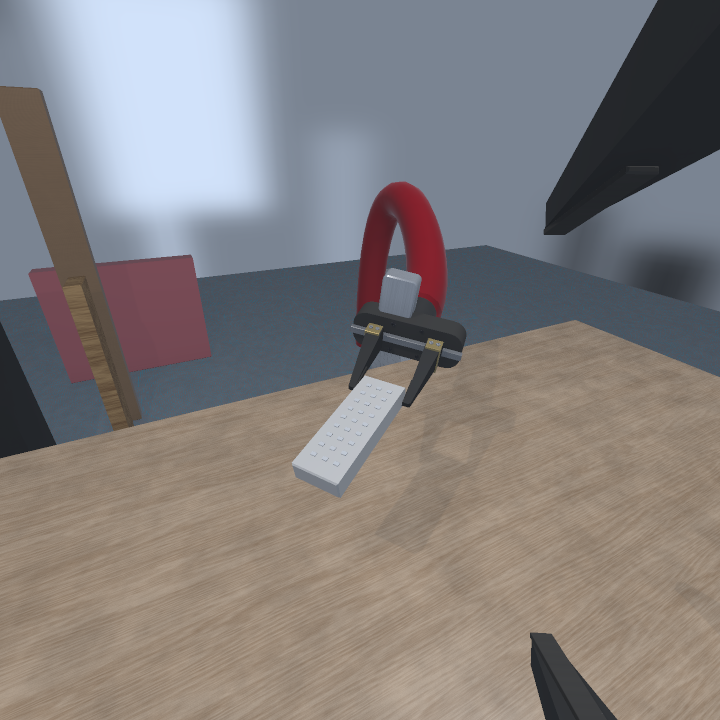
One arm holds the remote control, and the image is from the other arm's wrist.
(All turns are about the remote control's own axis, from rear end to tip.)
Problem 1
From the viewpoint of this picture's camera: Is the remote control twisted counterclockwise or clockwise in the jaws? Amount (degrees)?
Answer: counterclockwise, 9 degrees
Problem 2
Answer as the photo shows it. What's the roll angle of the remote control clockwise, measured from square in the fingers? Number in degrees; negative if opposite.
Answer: -9
